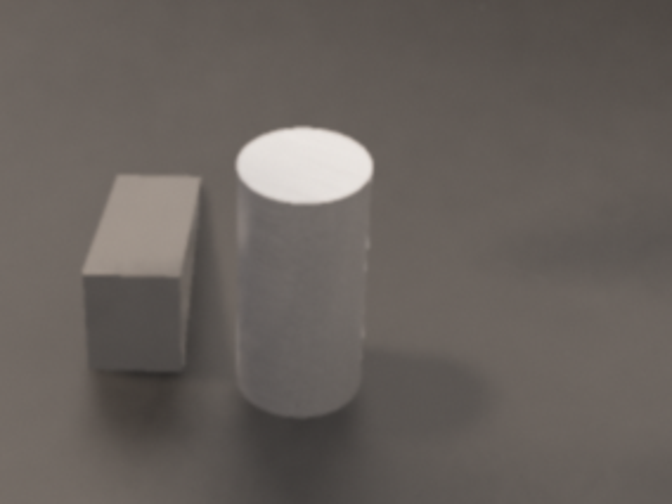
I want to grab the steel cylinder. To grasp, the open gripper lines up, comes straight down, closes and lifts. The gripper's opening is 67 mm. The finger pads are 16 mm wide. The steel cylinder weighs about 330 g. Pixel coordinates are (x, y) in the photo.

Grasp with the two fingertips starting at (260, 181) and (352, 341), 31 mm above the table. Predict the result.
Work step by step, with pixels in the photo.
Way in: clear.
The fingers overlap it by 30 mm from their tips.
Width at the pads: 29 mm
Once gripped, the pads press on it head-on.
Weight: about 330 g
Center of mass: (301, 275), 3 mm horizontally from the middle of where it's gripped
The pads can hold that.
Answer: It's held firmly, and lifts cleanly.
